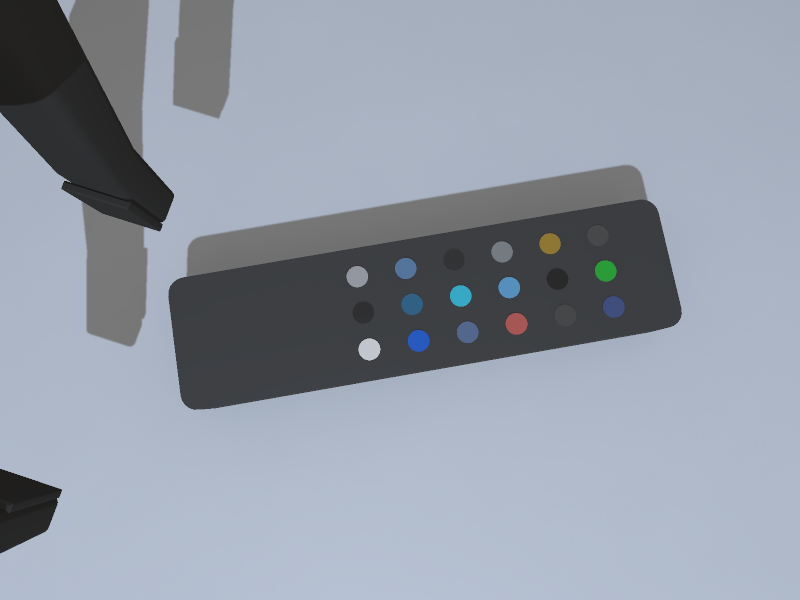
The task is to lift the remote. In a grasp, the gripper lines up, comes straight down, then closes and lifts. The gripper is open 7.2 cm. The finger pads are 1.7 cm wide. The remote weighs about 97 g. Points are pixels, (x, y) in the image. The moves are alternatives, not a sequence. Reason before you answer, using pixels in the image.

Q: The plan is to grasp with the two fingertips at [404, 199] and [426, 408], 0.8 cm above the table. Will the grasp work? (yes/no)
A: Way in: clear.
The fingers overlap it by 1.0 cm from their tips.
Width at the pads: 4.3 cm
Once gripped, the pads press on it head-on.
Weight: about 97 g
Center of mass: [423, 305], 0.3 cm horizontally from the middle of where it's gripped
The pads can hold that.
Answer: yes

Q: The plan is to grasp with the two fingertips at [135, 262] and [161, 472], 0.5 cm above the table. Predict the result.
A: Way in: clear.
Between the pads: nothing. They close 0.5 cm to the side of it.
Answer: The fingers miss it, and close on air.
